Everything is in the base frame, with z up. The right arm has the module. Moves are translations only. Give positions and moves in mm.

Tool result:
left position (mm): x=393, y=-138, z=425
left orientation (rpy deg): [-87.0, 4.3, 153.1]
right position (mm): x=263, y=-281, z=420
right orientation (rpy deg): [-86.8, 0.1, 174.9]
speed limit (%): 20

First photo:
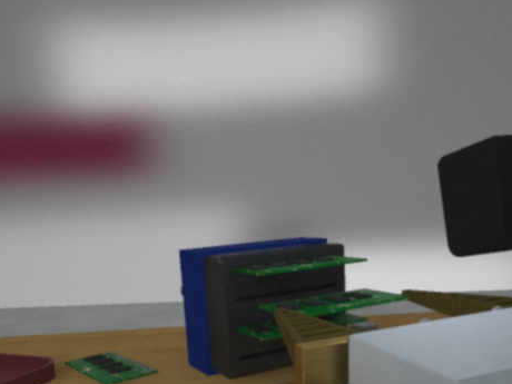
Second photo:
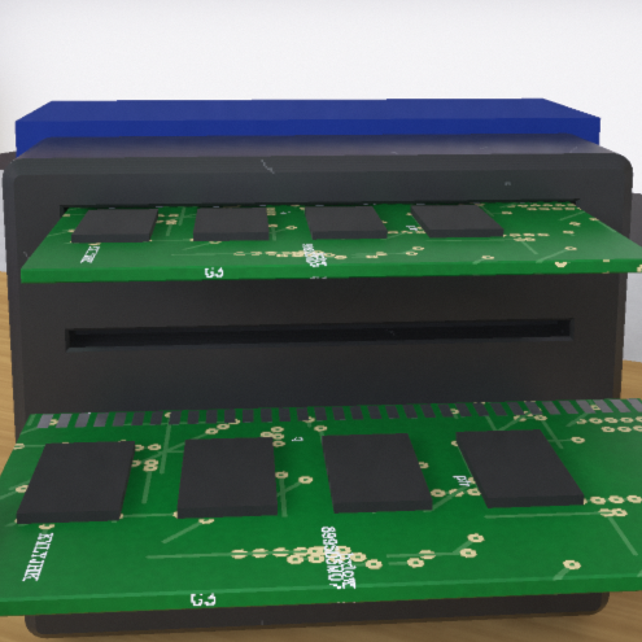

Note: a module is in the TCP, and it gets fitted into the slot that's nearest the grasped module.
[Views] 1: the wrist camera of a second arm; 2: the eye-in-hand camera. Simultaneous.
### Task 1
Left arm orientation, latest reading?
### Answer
[-87.0, 4.3, 153.1]
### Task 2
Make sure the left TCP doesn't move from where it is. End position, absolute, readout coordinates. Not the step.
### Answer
x=393, y=-138, z=425
